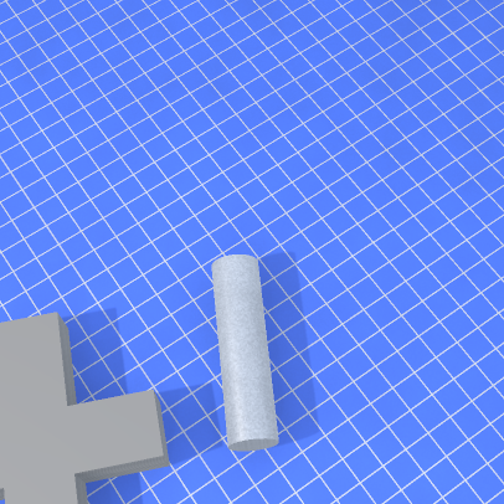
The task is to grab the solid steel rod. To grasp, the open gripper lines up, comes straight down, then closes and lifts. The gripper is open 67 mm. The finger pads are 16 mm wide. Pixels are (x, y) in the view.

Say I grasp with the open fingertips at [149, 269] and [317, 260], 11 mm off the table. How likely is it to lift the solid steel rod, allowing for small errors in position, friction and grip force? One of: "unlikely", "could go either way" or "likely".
could go either way
